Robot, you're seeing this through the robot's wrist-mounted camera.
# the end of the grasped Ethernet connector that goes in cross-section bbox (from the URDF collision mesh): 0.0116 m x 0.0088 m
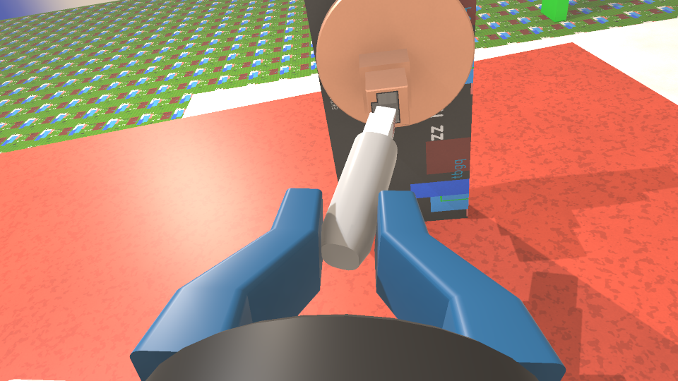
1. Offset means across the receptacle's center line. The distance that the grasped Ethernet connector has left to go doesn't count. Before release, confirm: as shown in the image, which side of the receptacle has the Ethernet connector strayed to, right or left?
Left

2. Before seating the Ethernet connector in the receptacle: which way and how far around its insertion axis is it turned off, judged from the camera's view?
clockwise 9°

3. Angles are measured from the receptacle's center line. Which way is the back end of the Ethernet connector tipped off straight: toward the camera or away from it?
The back end is tipped away from the camera.

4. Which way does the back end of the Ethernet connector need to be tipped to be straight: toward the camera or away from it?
The back end needs to be tipped toward the camera.

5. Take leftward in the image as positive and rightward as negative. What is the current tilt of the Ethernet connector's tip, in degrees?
-16°

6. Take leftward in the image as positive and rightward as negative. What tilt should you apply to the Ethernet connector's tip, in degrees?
16°

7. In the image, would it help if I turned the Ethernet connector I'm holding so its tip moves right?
No
